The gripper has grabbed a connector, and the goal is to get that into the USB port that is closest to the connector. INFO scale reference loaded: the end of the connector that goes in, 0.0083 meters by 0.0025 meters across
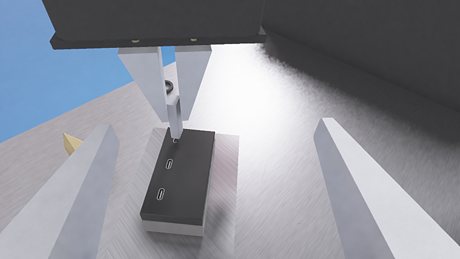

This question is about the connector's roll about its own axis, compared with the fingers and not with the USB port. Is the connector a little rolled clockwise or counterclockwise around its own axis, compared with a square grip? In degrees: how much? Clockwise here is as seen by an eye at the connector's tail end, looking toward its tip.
Can't tell exactly from this view: probably between 45 degrees clockwise and 10 degrees clockwise. I'd look again from closer, or from another side.
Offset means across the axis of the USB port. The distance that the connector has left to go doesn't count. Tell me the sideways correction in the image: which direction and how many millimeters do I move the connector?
Left, 1.4 mm
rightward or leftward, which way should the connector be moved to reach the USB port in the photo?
leftward
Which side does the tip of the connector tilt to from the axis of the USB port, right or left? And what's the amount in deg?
0 degrees
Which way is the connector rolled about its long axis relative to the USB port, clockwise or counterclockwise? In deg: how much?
Can't tell exactly from this view: probably between 31 degrees clockwise and 4 degrees counterclockwise. I'd look again from closer, or from another side.
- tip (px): (177, 138)
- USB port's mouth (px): (176, 138)
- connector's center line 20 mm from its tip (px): (176, 123)
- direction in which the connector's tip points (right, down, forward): [-0.05, 0.69, 0.72]
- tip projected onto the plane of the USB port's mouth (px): (177, 139)
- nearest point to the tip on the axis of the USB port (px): (176, 138)
